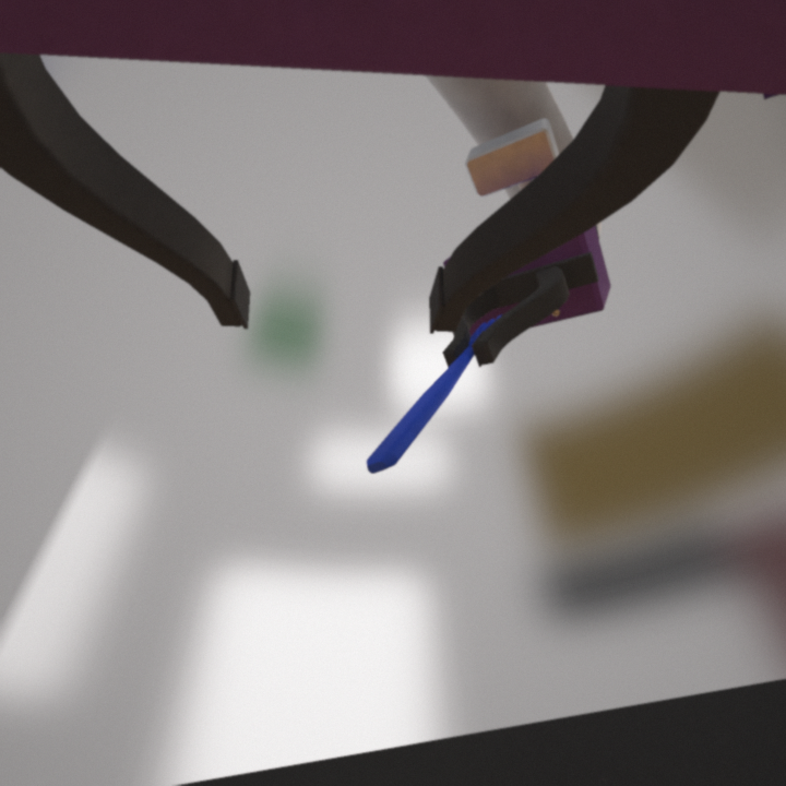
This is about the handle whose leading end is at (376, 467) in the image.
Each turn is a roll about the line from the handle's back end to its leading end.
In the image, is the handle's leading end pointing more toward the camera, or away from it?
Toward

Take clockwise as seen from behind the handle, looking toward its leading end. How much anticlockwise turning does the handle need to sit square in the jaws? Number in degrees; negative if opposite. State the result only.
11
